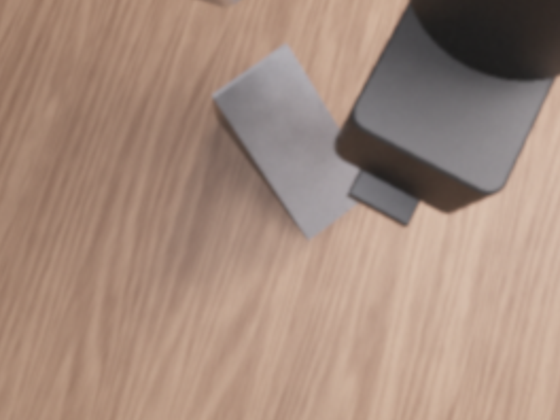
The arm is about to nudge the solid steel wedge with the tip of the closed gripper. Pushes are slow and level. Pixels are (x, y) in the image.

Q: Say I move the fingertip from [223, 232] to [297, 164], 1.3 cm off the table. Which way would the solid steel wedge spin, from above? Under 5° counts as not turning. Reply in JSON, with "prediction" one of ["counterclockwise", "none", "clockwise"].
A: {"prediction": "counterclockwise"}
